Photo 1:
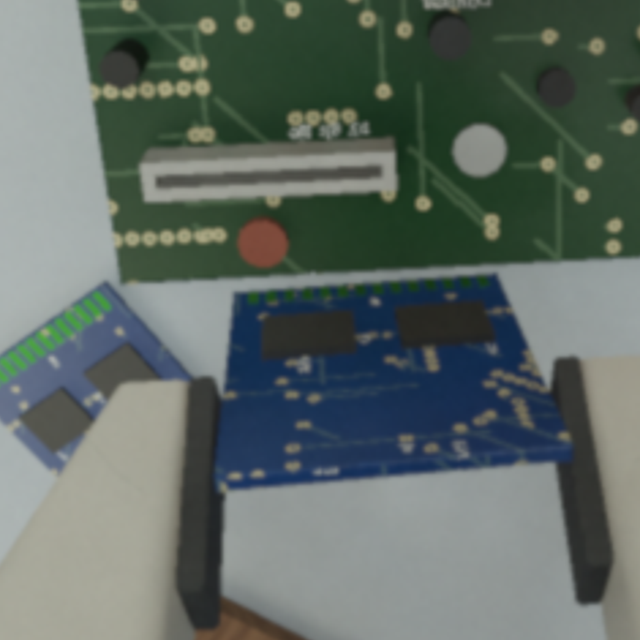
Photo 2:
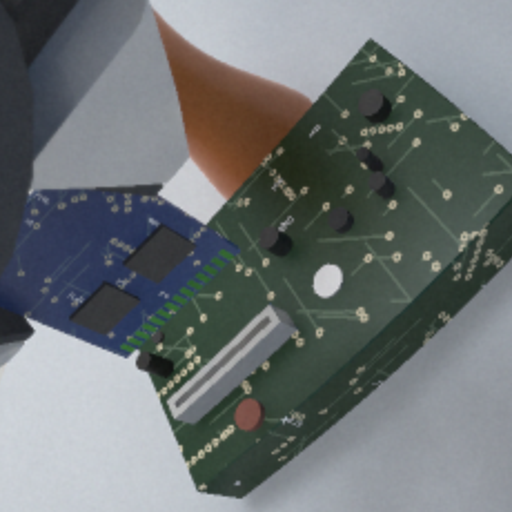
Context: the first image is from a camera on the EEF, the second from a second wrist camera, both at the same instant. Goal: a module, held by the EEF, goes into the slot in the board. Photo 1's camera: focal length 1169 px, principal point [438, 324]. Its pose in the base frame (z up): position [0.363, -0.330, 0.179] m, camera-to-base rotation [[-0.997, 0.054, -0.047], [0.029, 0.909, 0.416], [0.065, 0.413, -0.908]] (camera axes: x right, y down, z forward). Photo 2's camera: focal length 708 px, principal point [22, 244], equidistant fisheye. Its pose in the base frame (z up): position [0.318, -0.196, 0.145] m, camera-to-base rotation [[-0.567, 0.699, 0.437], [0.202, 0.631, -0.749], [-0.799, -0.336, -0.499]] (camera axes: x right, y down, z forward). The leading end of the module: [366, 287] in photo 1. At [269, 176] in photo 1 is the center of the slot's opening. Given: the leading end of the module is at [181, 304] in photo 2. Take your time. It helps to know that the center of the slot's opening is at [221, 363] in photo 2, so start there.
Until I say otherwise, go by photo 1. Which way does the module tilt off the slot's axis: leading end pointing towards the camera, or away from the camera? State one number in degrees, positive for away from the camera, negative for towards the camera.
0
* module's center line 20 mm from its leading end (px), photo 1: [379, 364]
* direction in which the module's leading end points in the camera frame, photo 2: [0.77, 0.37, 0.52]
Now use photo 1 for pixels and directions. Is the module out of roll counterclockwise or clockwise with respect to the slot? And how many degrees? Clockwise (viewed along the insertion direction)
0°
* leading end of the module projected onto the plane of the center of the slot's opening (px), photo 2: [270, 343]
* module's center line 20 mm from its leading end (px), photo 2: [105, 266]
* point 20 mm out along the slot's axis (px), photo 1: [258, 226]
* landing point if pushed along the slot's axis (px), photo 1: [364, 207]
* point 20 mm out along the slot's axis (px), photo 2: [160, 341]
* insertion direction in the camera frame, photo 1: [-0.06, -0.41, 0.91]
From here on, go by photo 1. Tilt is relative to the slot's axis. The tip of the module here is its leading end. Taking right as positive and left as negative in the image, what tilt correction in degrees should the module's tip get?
3°
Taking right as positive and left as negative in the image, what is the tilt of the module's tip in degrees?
-3°
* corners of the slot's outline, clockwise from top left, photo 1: [154, 175], [382, 164], [383, 178], [156, 189]
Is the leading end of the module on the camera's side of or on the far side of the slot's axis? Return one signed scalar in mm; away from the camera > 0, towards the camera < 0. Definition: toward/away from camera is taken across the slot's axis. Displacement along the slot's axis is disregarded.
2.9
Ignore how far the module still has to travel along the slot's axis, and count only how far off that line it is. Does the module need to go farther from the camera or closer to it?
Closer to the camera, by 2.9 mm.
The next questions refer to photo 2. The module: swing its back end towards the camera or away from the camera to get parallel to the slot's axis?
away
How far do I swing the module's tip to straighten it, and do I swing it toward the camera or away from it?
2°, toward the camera
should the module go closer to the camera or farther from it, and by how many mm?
farther from the camera, 10.9 mm
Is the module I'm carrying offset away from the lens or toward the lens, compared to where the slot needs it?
It's offset toward the lens.
